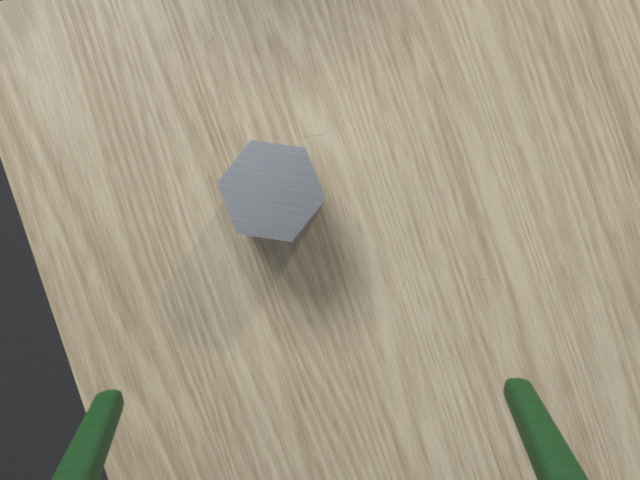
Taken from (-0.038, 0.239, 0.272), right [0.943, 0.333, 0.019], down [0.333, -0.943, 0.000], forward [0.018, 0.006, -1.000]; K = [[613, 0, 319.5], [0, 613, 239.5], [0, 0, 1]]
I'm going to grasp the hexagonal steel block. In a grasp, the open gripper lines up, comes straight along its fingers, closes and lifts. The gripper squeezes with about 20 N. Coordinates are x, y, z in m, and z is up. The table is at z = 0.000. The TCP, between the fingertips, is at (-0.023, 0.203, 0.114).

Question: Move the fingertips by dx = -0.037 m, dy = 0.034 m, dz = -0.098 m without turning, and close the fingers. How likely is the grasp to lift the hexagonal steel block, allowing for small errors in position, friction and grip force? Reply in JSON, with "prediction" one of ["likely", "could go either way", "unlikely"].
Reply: {"prediction": "could go either way"}

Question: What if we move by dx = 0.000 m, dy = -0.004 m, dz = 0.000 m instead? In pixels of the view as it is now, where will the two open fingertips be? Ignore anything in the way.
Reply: (117, 413) and (498, 402)

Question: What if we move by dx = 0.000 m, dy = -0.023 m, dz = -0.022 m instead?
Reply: (119, 454) and (453, 443)
